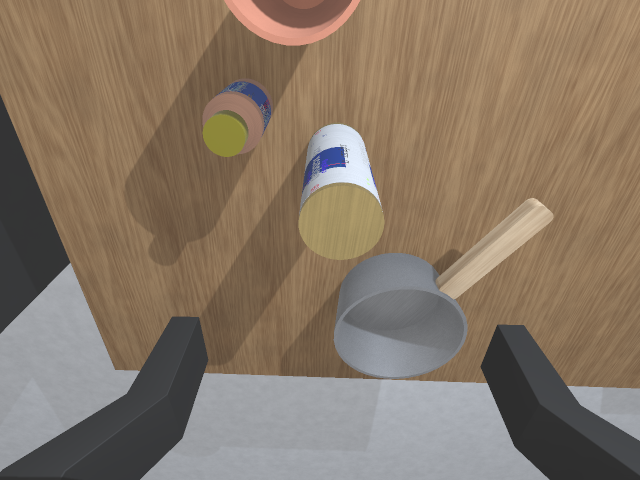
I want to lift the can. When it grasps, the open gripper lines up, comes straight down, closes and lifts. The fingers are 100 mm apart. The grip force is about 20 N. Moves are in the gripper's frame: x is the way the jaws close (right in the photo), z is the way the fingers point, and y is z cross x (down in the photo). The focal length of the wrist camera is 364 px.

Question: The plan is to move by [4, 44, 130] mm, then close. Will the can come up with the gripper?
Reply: No

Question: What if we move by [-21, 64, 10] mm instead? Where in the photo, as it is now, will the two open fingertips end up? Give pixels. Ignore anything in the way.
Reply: [186, 414] and [399, 420]

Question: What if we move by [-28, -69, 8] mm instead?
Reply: [67, 135] and [440, 145]

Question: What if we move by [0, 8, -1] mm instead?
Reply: [206, 356] and [483, 363]
